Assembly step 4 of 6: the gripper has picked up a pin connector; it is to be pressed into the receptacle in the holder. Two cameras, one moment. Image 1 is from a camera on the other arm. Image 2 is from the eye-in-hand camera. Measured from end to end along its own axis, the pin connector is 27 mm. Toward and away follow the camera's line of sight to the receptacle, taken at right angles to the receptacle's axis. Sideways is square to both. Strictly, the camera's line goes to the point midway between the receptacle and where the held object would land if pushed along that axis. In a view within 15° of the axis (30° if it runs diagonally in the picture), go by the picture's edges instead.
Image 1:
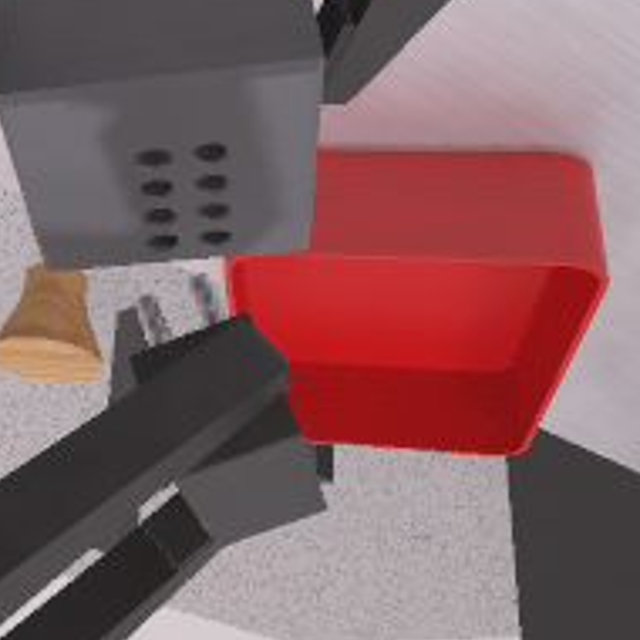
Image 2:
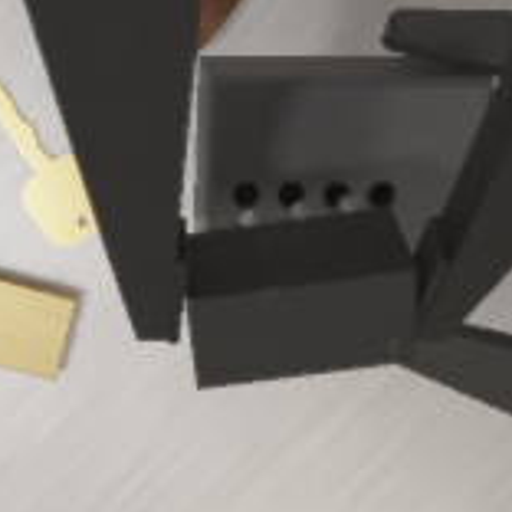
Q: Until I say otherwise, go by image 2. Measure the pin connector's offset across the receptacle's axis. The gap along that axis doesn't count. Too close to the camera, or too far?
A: Too close.
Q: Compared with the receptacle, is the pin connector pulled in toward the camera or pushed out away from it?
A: Pulled in
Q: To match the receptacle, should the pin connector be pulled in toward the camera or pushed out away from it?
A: Pushed out
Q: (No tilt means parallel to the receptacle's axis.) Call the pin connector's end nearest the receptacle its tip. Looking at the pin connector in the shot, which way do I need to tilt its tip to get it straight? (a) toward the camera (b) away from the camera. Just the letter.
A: b
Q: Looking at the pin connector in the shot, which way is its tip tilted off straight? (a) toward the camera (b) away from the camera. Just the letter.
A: a
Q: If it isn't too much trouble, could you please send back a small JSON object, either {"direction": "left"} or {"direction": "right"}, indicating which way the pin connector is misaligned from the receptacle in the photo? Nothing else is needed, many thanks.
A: {"direction": "left"}
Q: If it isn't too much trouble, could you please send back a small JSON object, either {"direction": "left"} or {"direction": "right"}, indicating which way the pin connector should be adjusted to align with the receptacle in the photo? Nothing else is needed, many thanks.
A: {"direction": "right"}
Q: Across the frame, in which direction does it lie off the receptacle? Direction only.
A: left
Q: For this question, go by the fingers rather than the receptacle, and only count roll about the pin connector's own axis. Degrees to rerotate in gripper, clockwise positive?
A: +8°
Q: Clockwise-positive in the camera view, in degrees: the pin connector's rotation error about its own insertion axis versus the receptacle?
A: -9°
